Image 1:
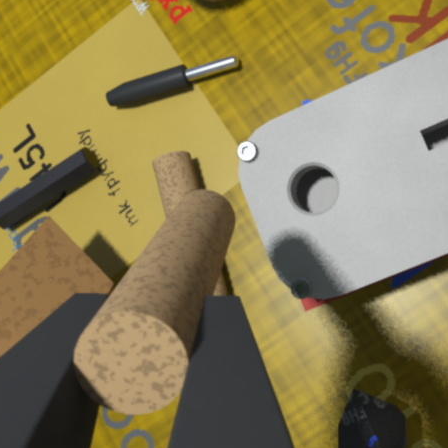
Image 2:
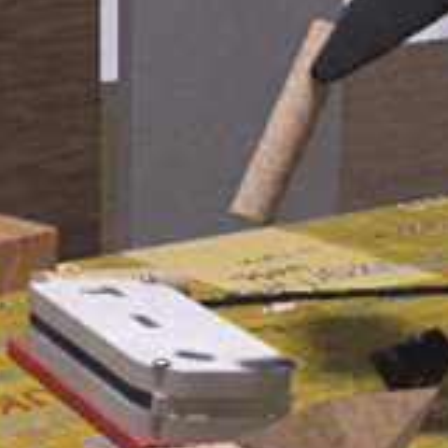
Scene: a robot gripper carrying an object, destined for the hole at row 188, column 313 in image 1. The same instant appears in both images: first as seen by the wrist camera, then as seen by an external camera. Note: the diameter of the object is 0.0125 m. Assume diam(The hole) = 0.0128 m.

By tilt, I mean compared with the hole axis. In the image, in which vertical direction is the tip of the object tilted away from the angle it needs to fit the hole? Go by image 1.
Up

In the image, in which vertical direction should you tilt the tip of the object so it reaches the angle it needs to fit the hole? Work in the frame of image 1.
Down

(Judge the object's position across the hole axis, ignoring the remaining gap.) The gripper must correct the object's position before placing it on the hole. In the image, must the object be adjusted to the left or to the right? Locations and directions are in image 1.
To the right

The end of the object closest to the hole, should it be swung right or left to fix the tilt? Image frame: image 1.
It should be swung right.

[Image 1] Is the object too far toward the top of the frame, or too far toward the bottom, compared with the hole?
Too far toward the bottom

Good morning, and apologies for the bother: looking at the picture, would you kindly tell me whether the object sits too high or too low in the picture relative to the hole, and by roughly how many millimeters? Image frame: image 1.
Too low, by 9.6 mm
